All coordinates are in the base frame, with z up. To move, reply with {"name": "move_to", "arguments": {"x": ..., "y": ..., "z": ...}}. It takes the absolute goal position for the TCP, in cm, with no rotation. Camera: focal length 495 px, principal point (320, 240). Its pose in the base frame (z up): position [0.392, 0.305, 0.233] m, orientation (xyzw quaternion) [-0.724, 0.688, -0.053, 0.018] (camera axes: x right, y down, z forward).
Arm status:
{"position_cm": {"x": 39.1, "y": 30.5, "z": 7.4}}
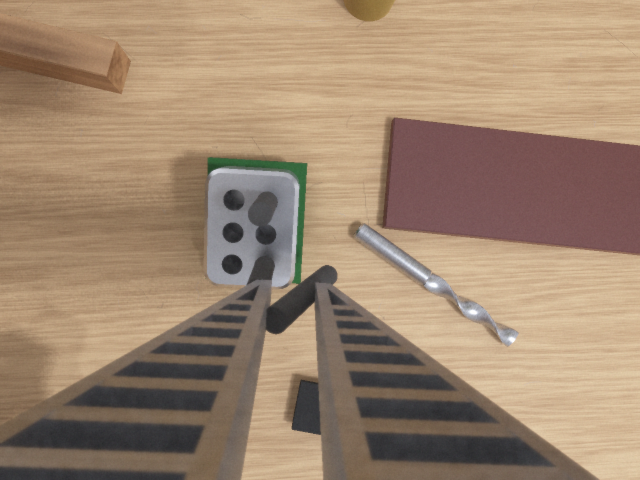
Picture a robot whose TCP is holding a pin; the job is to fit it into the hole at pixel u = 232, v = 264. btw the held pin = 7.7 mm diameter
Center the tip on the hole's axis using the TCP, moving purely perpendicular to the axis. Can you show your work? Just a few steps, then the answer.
Now at {"x": 39.1, "y": 30.5, "z": 7.4}
Move by {"x": 0.0, "y": 3.6, "z": 0.0}
x: 39.1 + 0.0 = 39.1
y: 30.5 + 3.6 = 34.1
z: 7.4 + 0.0 = 7.4
=> {"name": "move_to", "arguments": {"x": 39.1, "y": 34.1, "z": 7.4}}
